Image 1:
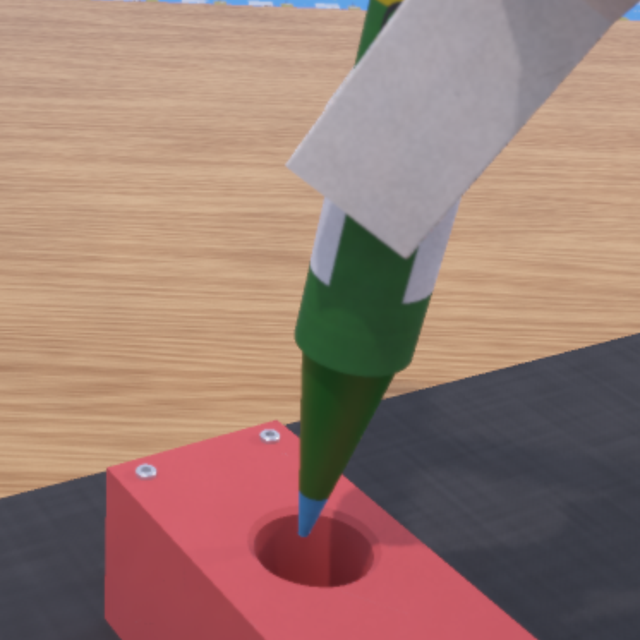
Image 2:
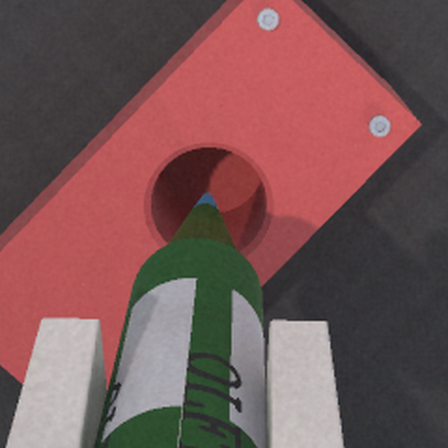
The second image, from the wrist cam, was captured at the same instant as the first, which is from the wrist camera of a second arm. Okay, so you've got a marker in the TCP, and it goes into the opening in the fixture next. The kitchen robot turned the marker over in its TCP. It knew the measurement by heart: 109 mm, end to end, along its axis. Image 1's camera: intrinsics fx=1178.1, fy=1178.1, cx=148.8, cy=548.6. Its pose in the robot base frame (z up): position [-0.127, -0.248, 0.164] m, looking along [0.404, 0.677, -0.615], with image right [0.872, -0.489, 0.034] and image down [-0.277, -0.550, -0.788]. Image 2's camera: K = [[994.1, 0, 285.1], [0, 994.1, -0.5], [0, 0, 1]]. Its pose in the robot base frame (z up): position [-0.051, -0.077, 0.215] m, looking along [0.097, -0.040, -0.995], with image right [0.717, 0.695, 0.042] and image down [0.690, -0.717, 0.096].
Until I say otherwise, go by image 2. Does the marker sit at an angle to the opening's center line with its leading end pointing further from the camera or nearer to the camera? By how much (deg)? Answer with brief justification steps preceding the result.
If it were straight, the marker would be seen about 17° from end-on
It's seen about 22° from end-on
Its tail end leans 22 - 17 = 5° further from the camera, so its leading end points nearer to the camera
Answer: Nearer, 5°

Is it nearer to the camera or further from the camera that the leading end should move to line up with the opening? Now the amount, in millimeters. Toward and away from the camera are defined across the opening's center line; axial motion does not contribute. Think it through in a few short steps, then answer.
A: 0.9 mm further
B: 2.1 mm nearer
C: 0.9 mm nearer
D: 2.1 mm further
Image 2: leading end at (207, 197), opening at (208, 206)
Image 1: leading end at (303, 533), opening at (314, 544)
Let g be the gap along the axis, d the offset away from image 2's camera, and s the offset to the right in image 2
s ≈ -0.4 mm
In image 2 it looks -1.4 mm out along the axis: 0.3 g + 0.95 d = -1.4
In image 1 it looks 1.6 mm out along the axis: 0.8 g - 0.13 d + 0.59 s = 1.6
Solving: g = 2.0 mm, d = -2.1 mm
Answer: D

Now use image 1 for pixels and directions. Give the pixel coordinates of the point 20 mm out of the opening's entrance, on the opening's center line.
(328, 449)

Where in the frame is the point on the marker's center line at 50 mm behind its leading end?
(371, 273)

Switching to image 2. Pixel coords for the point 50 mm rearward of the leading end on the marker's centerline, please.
(192, 343)

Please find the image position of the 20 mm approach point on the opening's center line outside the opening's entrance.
(204, 243)

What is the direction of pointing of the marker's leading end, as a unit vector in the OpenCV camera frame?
[-0.04, -0.19, 0.98]

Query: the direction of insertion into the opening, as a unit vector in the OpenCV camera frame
[-0.04, -0.10, 0.99]

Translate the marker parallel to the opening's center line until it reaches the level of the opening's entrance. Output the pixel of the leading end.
(207, 194)

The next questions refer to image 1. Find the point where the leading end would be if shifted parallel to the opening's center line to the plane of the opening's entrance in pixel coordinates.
(302, 542)

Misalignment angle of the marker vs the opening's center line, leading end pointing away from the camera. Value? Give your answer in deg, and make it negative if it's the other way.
+1

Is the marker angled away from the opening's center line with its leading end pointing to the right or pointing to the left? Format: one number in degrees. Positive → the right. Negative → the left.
-5

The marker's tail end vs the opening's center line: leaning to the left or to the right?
Right
